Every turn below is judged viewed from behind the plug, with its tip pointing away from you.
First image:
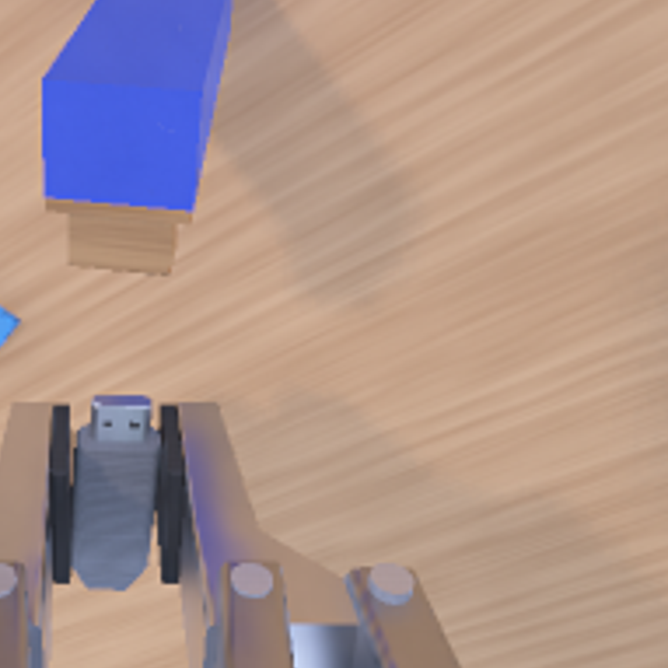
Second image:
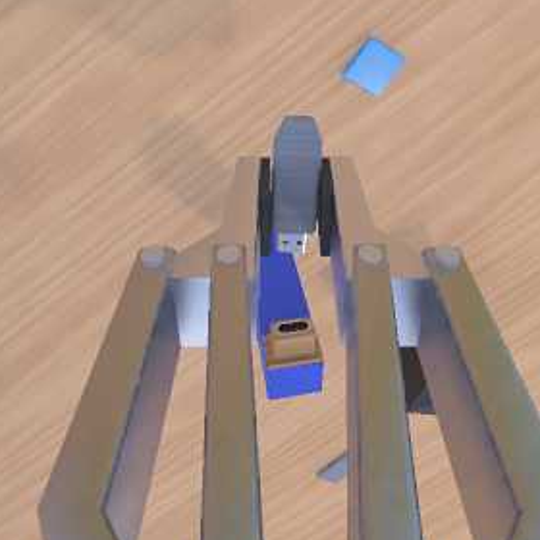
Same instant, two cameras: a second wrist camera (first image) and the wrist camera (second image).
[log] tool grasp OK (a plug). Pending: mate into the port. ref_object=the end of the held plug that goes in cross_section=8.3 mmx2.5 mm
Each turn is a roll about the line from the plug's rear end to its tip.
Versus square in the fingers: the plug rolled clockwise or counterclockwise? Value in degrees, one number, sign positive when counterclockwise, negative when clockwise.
0

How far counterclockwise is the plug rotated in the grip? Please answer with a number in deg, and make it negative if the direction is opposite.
0
